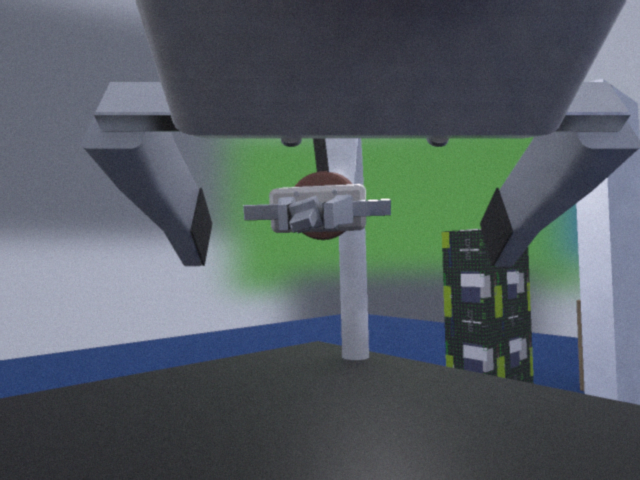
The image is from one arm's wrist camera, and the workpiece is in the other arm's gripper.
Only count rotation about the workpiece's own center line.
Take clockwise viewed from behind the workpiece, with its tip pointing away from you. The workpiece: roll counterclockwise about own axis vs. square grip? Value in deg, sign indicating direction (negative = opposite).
-15.3
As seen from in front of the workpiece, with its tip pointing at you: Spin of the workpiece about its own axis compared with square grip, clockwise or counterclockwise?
counterclockwise
